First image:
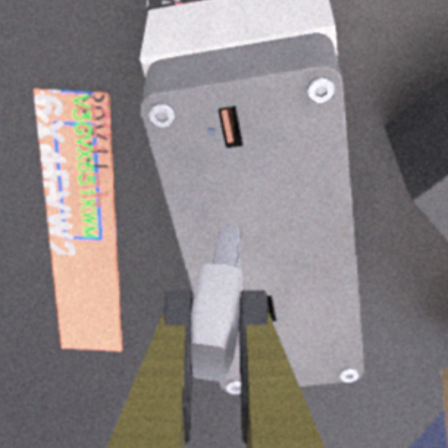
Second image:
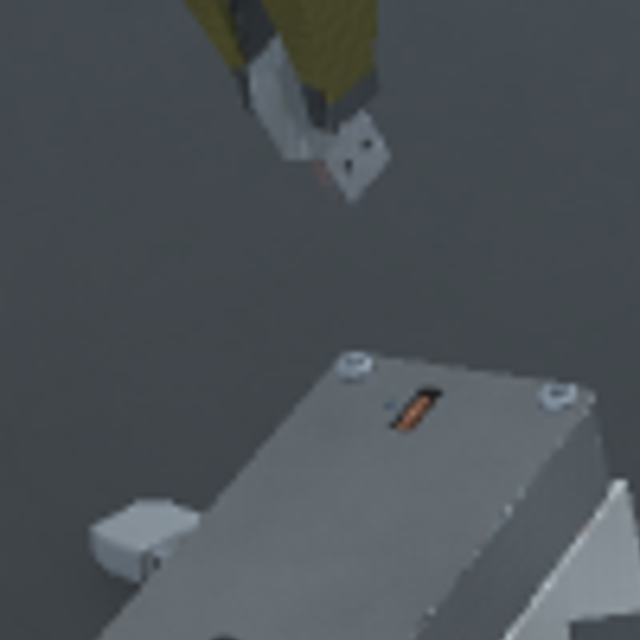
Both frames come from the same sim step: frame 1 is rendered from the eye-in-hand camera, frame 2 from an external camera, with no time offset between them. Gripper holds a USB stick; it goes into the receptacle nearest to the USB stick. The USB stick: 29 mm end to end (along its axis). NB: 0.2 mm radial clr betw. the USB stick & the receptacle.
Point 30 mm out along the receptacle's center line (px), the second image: [381, 261]
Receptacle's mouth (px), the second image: [416, 409]
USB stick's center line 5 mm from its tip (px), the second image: [349, 158]
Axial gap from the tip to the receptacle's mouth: 45.8 mm
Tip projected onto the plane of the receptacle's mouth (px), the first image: [230, 127]

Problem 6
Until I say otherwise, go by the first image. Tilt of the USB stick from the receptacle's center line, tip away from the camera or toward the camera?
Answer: Toward
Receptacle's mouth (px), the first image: [230, 127]
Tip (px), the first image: [231, 243]
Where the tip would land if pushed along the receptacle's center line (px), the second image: [416, 409]
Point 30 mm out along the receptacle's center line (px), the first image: [231, 198]
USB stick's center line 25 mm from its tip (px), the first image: [212, 343]

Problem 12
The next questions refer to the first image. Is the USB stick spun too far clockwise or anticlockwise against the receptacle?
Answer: clockwise

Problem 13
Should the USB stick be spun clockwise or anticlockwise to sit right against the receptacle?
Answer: anticlockwise
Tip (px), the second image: [362, 180]
